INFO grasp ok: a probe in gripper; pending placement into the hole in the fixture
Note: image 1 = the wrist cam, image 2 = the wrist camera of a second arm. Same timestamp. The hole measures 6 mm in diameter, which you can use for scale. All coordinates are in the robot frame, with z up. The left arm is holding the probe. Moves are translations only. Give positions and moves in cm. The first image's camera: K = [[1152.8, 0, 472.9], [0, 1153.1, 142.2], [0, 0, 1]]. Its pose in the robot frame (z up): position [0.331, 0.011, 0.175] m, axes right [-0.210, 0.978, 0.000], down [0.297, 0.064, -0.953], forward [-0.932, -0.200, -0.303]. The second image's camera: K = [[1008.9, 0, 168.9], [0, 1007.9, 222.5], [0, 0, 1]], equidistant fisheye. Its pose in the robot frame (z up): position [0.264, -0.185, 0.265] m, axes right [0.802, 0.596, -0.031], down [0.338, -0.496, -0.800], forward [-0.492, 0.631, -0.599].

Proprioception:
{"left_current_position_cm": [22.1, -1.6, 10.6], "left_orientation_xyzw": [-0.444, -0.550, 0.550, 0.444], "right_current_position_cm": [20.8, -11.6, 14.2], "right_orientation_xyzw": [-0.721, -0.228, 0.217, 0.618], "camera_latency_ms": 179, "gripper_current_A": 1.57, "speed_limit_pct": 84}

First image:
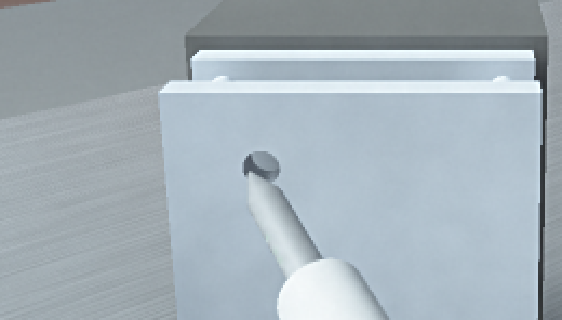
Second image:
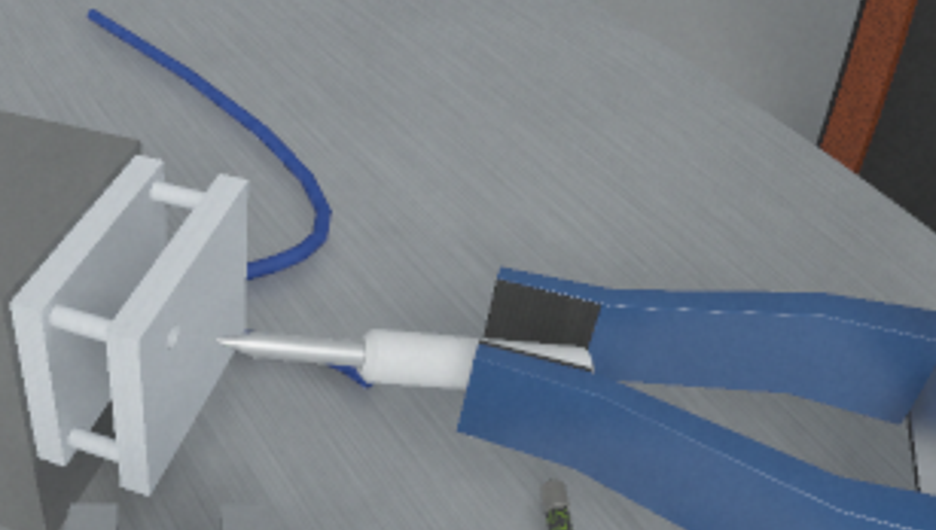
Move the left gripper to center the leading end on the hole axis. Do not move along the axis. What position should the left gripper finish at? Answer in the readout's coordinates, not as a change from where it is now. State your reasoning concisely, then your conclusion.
Now at [22.1, -1.6, 10.6]
Move by [0.0, 0.0, -0.3]
x: 22.1 + 0.0 = 22.1
y: -1.6 + 0.0 = -1.6
z: 10.6 - 0.3 = 10.3
So: [22.1, -1.6, 10.3]

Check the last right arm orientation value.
[-0.721, -0.228, 0.217, 0.618]
